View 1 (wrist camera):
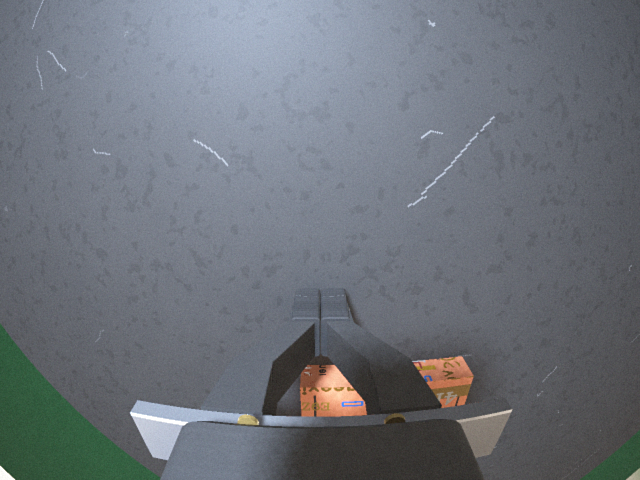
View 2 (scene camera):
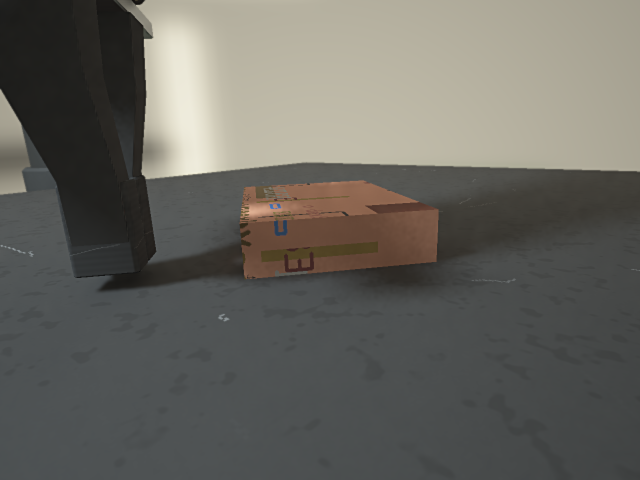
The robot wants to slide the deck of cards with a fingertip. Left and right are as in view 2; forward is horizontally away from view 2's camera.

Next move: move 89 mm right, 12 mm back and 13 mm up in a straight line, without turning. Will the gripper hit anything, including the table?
Yes.
